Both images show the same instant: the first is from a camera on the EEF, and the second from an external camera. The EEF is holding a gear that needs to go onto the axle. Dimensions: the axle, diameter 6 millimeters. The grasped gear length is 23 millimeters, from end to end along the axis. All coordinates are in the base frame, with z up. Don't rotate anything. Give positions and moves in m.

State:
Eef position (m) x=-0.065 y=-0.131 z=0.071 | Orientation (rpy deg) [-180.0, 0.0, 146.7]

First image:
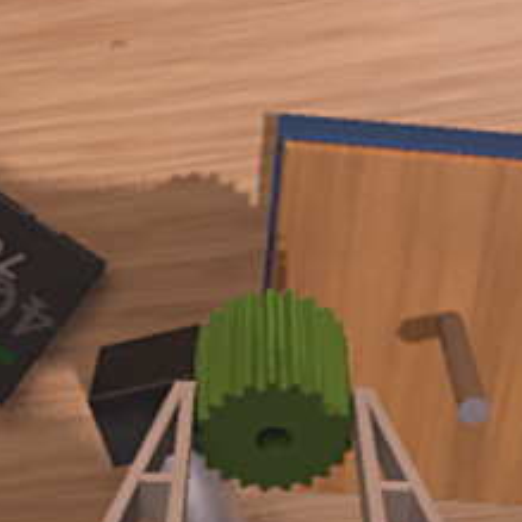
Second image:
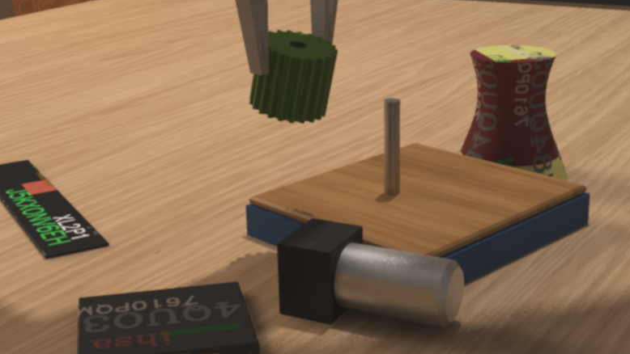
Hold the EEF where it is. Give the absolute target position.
x=-0.065 y=-0.131 z=0.071
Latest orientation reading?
[-180.0, 0.0, 146.7]
